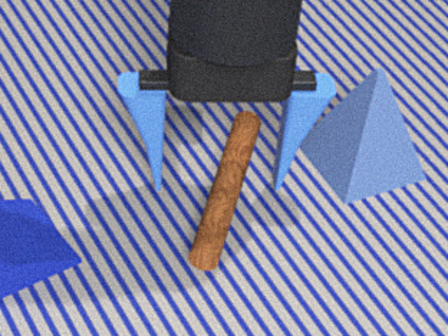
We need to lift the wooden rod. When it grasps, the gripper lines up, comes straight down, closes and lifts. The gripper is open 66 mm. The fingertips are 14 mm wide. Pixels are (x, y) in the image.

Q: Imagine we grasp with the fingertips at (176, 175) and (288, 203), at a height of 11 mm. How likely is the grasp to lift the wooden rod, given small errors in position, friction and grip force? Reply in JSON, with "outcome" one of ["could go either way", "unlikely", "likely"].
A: {"outcome": "could go either way"}
